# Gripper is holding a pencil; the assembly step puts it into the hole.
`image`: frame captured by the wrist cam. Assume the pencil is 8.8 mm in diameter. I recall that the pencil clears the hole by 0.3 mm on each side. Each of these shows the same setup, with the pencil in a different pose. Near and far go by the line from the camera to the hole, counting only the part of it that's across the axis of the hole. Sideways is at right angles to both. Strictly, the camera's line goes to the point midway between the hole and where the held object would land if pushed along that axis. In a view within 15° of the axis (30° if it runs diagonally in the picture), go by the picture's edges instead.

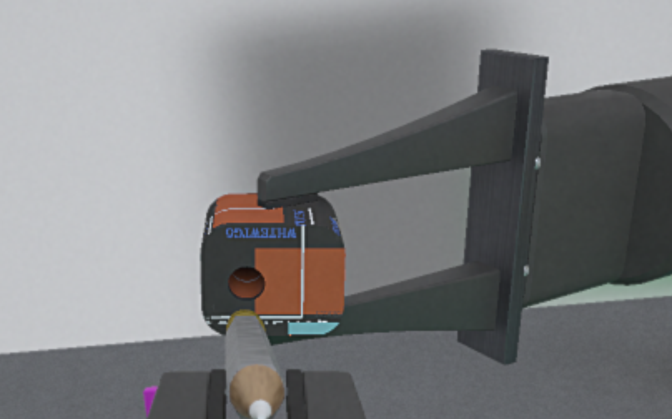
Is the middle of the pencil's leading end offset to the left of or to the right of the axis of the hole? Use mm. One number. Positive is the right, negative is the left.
-0.1
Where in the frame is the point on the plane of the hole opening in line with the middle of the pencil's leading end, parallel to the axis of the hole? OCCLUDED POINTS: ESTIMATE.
[245, 299]

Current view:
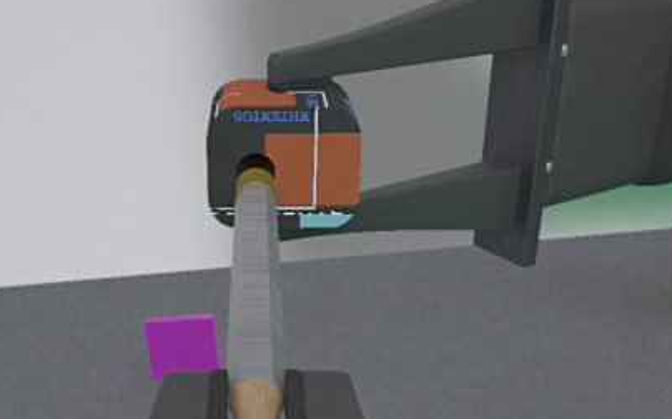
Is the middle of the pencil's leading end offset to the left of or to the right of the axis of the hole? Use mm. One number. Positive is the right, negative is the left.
0.0
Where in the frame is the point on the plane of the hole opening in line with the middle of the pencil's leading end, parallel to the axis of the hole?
[255, 172]

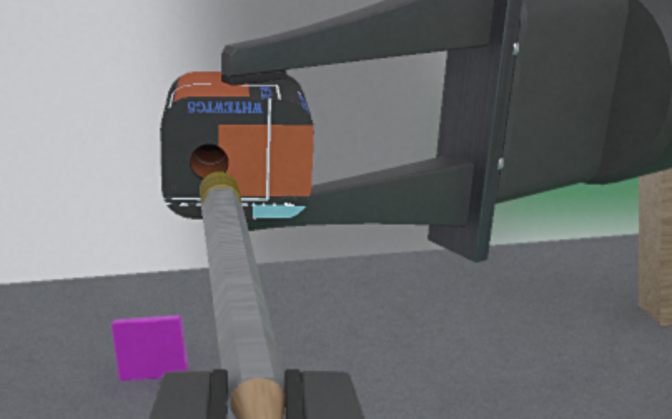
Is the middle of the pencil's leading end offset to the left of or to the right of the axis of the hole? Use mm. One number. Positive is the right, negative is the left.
2.5
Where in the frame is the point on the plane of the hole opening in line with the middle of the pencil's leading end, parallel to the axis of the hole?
[219, 171]

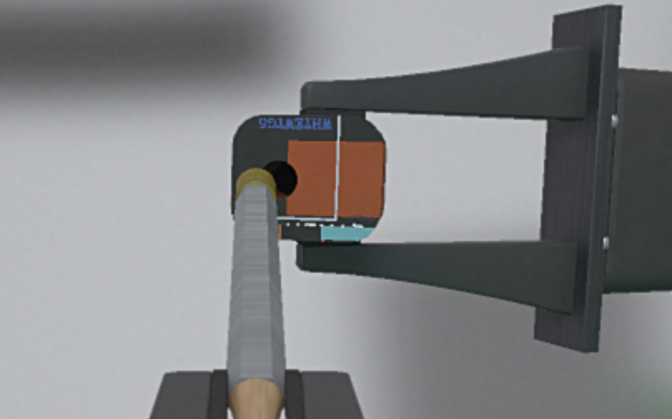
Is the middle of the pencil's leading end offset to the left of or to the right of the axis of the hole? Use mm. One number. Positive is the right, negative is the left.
-3.3
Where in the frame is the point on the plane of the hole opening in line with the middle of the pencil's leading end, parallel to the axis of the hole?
[264, 184]

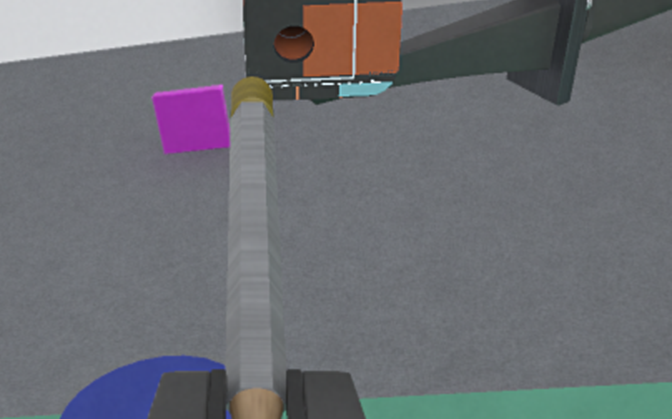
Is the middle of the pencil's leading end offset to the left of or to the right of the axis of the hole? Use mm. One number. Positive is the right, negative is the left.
-10.0
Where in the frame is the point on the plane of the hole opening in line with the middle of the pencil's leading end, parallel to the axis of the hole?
[251, 47]

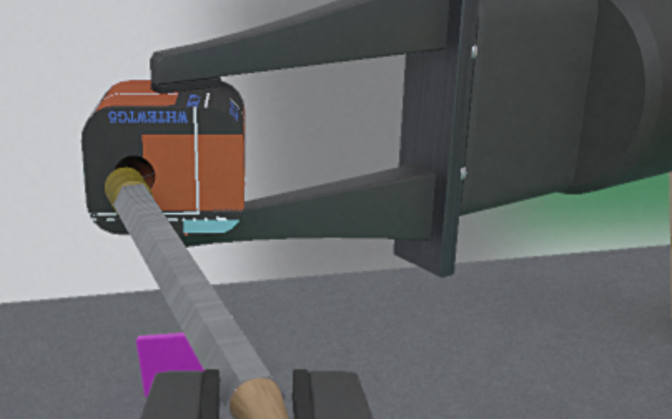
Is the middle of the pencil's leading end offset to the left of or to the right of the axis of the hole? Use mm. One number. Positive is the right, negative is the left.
-1.5
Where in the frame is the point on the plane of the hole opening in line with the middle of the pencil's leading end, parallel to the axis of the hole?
[125, 179]

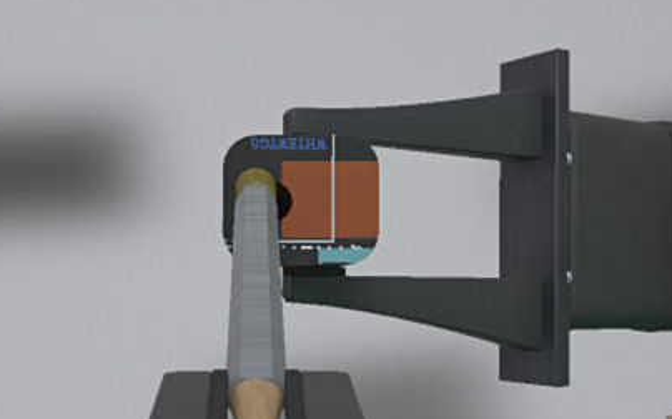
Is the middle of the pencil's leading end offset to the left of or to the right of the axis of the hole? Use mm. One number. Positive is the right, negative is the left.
-3.8
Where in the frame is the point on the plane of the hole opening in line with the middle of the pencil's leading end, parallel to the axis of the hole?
[255, 187]

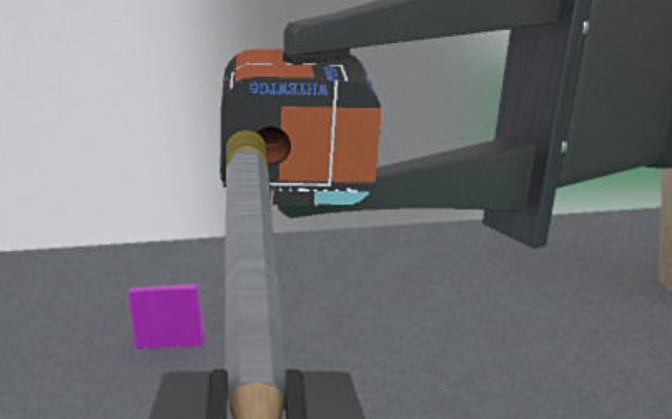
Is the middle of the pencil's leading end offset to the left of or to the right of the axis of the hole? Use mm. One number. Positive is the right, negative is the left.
-5.6
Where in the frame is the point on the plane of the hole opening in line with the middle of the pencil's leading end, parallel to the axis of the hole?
[246, 139]
